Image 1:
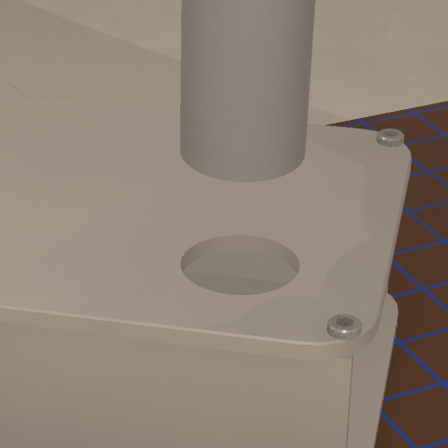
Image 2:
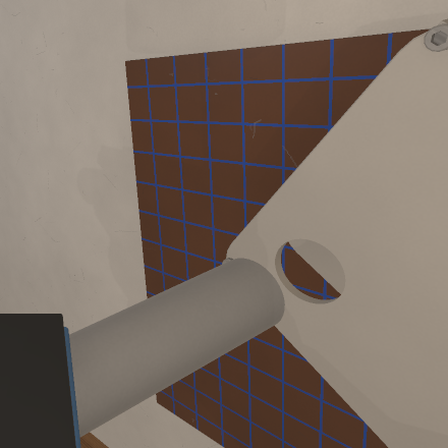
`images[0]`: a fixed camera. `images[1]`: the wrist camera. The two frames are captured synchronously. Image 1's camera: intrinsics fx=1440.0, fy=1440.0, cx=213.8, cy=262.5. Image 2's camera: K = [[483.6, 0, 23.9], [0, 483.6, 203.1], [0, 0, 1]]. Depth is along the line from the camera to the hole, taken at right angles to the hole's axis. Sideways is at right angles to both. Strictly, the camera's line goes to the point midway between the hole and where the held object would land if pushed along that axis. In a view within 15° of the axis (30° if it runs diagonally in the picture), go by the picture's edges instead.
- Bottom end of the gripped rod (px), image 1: (242, 150)
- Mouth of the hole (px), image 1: (240, 264)
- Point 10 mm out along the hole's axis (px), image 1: (241, 218)
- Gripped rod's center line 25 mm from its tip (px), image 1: (247, 22)
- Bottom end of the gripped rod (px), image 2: (250, 292)
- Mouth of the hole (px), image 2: (308, 271)
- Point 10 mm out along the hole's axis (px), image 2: (291, 282)
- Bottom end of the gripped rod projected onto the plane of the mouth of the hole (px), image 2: (297, 263)
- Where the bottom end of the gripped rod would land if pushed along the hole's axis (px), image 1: (239, 274)

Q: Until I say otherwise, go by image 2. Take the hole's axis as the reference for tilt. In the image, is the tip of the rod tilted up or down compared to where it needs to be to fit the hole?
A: down

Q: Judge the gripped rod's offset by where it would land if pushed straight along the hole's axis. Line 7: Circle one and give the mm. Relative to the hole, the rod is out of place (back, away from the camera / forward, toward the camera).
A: Back, away from the camera, 1 mm

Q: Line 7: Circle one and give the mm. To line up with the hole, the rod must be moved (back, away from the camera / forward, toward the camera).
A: Forward, toward the camera, 1 mm

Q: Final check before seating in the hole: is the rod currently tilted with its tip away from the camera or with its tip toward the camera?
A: It is tilted with its tip 1.9° toward the camera.

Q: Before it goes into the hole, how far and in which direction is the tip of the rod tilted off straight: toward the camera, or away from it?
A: 1.9° toward the camera

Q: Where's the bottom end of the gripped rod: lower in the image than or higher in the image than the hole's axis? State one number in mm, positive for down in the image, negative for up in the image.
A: -4

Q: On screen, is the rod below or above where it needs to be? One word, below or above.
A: above
